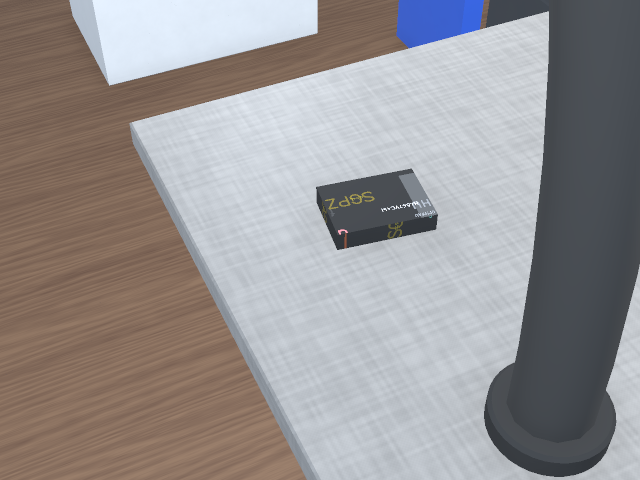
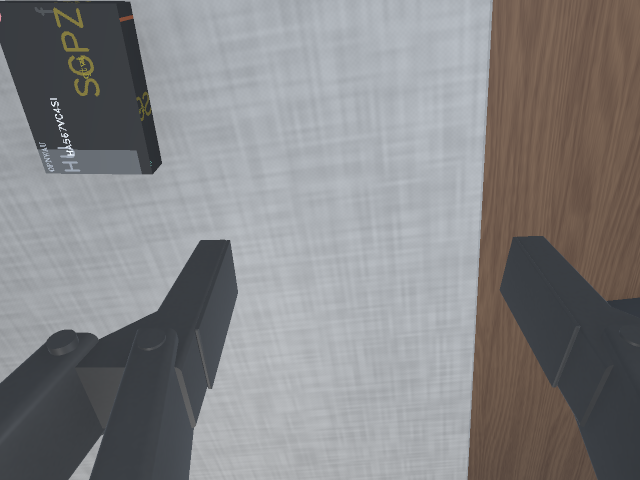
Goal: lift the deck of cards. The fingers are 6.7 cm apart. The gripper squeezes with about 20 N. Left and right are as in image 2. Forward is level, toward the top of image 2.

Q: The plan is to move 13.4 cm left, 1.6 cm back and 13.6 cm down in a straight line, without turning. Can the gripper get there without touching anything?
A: Yes
